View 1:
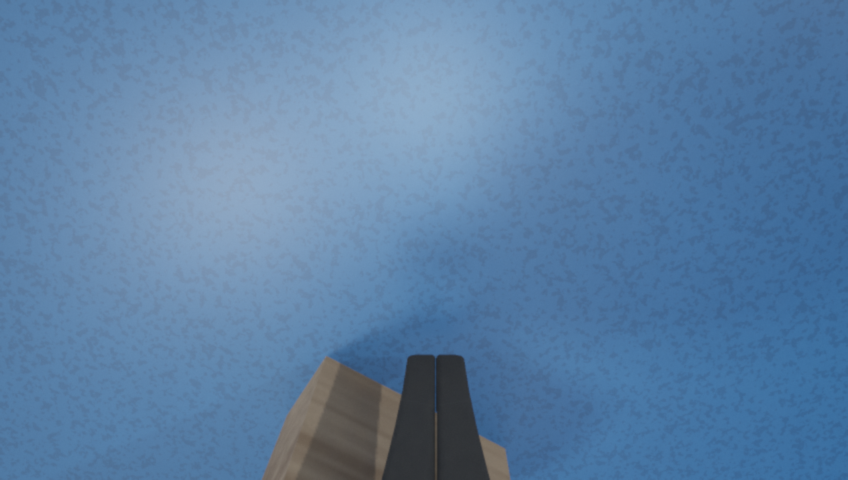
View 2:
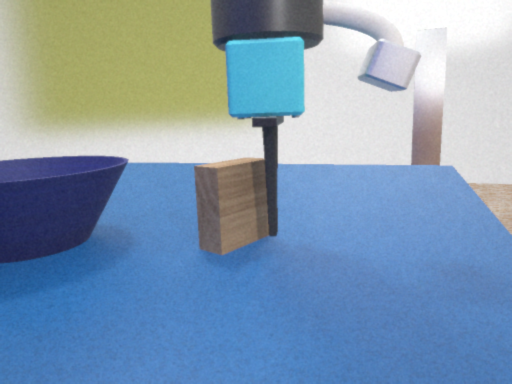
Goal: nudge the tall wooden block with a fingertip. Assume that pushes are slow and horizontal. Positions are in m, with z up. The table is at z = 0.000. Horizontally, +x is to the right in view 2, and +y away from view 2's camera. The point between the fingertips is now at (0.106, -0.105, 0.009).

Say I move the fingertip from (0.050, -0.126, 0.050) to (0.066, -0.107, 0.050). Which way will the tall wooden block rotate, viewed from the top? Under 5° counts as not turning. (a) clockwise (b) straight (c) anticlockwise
b
